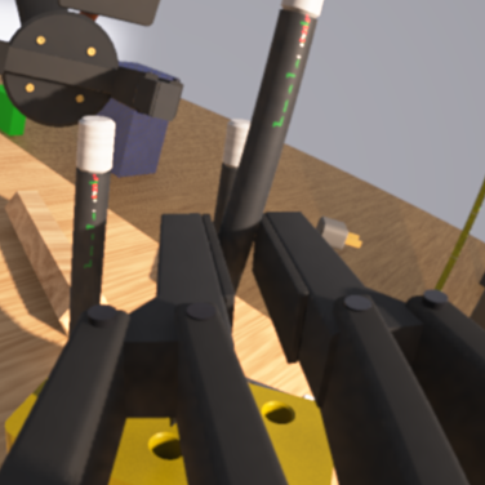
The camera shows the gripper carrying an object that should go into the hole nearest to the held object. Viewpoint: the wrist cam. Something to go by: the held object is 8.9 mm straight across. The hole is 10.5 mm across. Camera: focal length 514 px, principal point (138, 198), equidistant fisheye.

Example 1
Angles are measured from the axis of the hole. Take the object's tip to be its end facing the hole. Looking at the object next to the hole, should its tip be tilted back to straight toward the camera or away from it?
Its tip should be tilted back away from the camera.
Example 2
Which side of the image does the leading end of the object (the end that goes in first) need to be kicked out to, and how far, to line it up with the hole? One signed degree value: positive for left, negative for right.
-7°
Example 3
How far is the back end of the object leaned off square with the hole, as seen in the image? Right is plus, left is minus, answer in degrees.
7°
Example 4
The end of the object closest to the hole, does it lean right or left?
It leans left.
